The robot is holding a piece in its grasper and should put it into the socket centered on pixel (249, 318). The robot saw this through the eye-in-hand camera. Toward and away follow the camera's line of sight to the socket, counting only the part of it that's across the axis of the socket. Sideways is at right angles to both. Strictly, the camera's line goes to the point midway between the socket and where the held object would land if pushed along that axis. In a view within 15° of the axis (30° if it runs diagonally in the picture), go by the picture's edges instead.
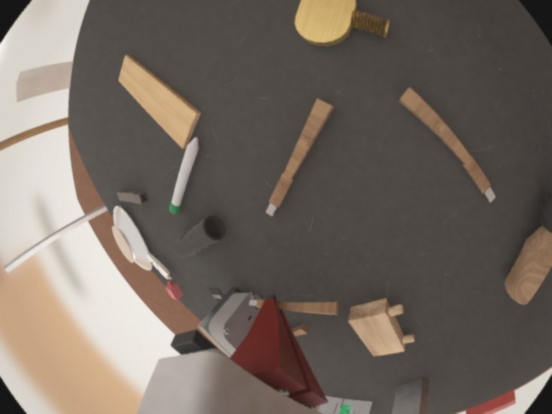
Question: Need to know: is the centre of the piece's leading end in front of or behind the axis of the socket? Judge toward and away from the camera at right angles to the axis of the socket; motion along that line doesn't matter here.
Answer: in front

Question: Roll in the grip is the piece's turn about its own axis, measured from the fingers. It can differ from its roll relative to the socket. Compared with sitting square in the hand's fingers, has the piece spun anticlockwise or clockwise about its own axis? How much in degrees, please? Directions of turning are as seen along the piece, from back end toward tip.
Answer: Can't tell exactly from this view: probably between 22 degrees clockwise and 38 degrees anticlockwise. I'd look again from closer, or from another side.

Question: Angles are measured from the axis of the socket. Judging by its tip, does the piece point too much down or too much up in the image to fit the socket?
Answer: up

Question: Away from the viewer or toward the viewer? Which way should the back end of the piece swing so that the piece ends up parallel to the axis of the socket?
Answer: toward

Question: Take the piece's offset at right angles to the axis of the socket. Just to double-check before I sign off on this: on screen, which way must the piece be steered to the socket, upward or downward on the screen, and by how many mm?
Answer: Downward, 13.9 mm

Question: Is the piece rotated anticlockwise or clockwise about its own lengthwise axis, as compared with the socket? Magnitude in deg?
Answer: Unclear from this view: somewhere between 7 degrees clockwise and 53 degrees anticlockwise. I'd look again from closer, or from another side.

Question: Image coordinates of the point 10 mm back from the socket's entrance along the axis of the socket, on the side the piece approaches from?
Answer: (258, 318)

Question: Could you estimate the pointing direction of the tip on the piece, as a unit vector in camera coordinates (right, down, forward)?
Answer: [-0.85, 0.16, 0.50]

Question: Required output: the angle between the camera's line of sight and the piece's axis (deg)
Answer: 52 degrees

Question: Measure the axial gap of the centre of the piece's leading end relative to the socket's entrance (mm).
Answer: 5.8 mm

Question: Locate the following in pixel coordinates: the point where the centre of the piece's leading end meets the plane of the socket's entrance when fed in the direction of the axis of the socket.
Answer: (245, 302)
